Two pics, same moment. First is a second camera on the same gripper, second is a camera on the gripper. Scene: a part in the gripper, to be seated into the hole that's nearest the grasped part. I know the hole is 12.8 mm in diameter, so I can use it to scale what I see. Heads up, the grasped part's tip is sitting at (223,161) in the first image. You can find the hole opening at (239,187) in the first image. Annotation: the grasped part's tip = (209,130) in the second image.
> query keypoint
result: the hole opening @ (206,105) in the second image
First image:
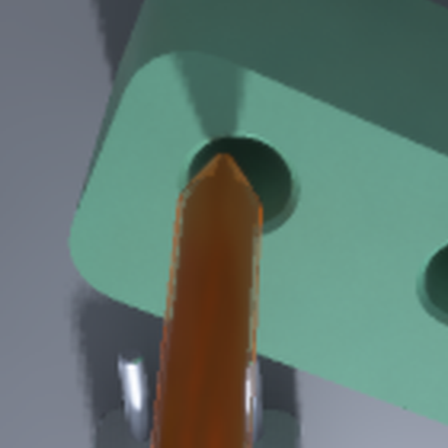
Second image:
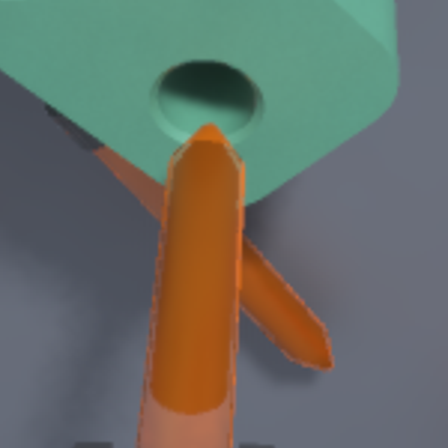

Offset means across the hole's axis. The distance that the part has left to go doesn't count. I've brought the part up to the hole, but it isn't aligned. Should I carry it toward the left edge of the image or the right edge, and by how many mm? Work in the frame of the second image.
The left edge, 1 mm
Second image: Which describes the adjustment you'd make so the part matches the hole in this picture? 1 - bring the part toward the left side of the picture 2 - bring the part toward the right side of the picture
1
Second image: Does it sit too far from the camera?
Yes.
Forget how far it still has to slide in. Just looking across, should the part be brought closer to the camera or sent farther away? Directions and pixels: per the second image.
closer
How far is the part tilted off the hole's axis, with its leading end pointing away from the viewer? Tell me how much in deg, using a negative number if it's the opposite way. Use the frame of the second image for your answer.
+7
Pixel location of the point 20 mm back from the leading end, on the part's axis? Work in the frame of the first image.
(214,275)
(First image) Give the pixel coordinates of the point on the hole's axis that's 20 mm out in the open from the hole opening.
(224,286)
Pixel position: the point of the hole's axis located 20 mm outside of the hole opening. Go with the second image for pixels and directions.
(197,217)
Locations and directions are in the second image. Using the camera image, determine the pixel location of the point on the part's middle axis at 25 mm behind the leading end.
(199,256)
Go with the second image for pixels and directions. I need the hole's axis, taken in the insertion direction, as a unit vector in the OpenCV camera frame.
[0.01, -0.80, 0.60]
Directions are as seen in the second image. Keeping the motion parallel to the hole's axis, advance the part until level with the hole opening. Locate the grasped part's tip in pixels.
(210,129)
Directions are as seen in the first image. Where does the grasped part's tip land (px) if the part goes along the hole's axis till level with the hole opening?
(223,160)
